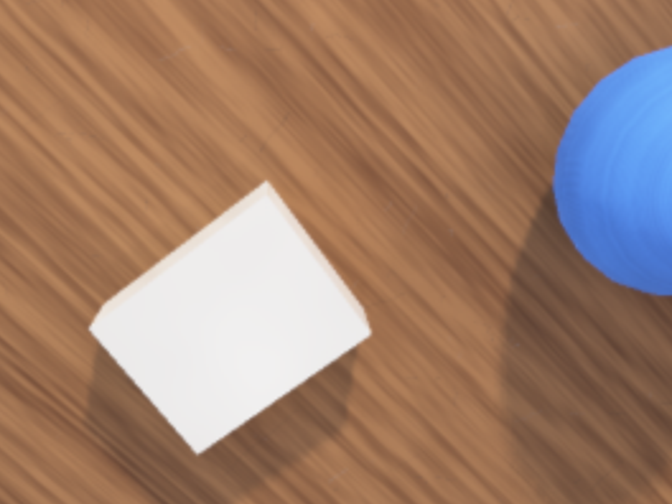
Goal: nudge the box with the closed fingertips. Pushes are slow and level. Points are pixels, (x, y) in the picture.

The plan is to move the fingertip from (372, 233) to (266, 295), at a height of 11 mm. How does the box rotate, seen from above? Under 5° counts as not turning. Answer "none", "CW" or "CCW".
none
